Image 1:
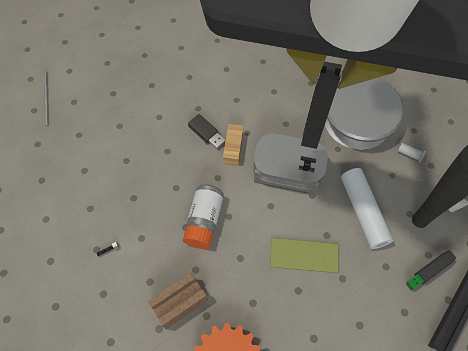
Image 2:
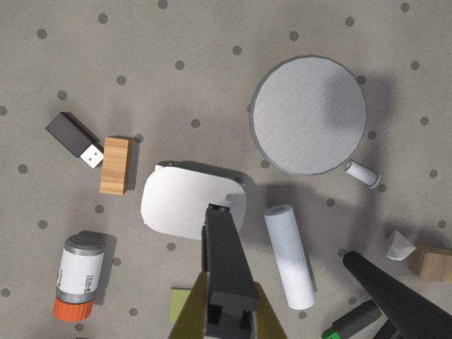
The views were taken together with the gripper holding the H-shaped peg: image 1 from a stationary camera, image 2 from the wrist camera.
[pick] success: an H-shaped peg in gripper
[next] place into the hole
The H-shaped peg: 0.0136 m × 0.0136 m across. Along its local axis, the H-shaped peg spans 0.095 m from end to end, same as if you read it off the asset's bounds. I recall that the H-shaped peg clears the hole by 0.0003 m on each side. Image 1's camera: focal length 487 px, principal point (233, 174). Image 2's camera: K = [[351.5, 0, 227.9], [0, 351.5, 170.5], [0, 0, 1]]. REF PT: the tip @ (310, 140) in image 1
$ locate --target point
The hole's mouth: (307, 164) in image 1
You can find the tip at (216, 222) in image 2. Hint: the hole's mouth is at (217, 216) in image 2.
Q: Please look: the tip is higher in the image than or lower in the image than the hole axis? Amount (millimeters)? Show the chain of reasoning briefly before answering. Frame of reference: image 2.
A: Tip at (216, 222), hole at (217, 216)
Gap along the axis ≈ 33.7 mm
Pushed straight in, it lands at (213, 207)
Its miss has a component of 8.3 px toward the top of the picture
Scale that way ≈ 1.52 px/mm
Offset = 8.3 / 1.52 = 5.5 mm
=> higher, 5.5 mm
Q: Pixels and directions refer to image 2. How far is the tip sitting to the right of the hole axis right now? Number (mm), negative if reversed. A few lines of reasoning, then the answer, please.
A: Tip at (216, 222), hole at (217, 216)
Gap along the axis ≈ 33.7 mm
Pushed straight in, it lands at (213, 207)
Its miss has a component of 3.5 px left
Scale that way ≈ 1.56 px/mm
Offset = 3.5 / 1.56 = 2.2 mm
=> -2.2
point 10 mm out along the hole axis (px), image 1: (309, 159)
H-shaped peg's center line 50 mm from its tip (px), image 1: (319, 107)
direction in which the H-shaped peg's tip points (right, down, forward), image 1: [0.00, 0.43, 0.90]
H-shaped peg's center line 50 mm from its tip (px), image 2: (221, 257)
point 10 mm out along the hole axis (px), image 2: (218, 220)
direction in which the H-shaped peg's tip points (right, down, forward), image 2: [-0.08, -0.14, 0.99]
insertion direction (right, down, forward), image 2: [-0.08, -0.14, 0.99]
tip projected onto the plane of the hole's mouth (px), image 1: (304, 158)
